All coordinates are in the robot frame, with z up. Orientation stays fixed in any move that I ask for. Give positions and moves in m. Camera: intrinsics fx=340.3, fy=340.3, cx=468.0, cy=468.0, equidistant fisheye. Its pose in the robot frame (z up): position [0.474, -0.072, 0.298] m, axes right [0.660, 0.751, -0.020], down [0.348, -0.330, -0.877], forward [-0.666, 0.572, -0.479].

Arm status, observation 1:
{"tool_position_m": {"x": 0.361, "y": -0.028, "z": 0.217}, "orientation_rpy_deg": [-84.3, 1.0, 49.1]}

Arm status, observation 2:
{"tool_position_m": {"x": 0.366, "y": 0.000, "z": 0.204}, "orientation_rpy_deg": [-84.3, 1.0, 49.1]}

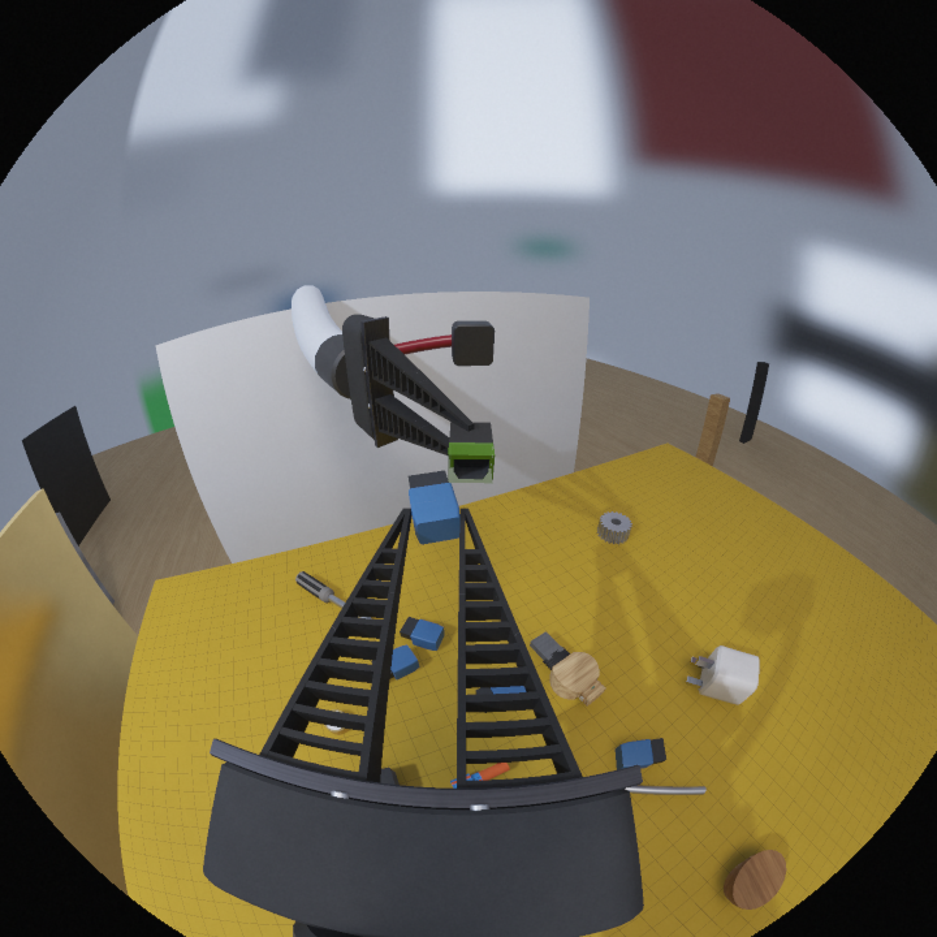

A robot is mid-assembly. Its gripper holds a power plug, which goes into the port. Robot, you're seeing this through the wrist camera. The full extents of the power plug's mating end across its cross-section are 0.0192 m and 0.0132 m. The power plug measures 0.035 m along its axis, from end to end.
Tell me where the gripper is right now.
{"x": 0.366, "y": 0.000, "z": 0.204}
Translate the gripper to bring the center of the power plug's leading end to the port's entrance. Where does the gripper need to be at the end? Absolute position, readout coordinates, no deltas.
{"x": 0.373, "y": 0.025, "z": 0.205}
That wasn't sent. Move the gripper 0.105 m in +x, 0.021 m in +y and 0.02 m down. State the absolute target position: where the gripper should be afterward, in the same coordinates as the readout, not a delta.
{"x": 0.471, "y": 0.021, "z": 0.184}
